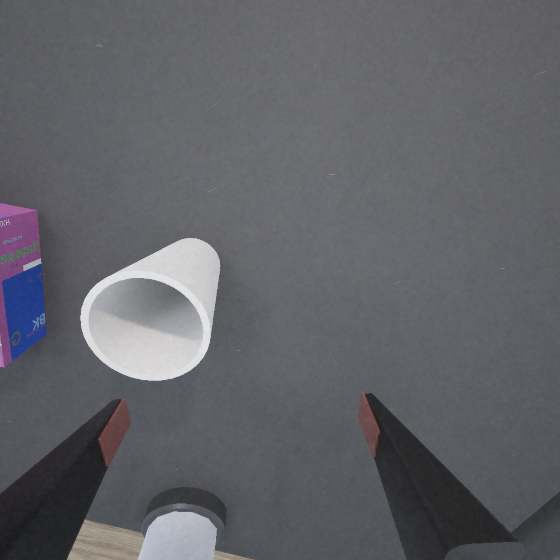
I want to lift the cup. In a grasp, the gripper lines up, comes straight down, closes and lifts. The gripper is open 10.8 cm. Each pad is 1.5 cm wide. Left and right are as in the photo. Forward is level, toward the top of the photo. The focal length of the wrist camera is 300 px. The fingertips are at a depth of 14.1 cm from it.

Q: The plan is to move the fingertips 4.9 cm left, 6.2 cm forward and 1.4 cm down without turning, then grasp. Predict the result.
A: The fingers miss it, and close on air.

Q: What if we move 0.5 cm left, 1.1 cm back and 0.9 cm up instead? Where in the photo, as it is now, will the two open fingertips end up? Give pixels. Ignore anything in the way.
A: [113, 445] and [351, 437]

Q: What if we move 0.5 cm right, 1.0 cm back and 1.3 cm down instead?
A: [152, 406] and [359, 401]

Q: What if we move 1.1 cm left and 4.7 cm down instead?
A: [143, 351] and [319, 348]
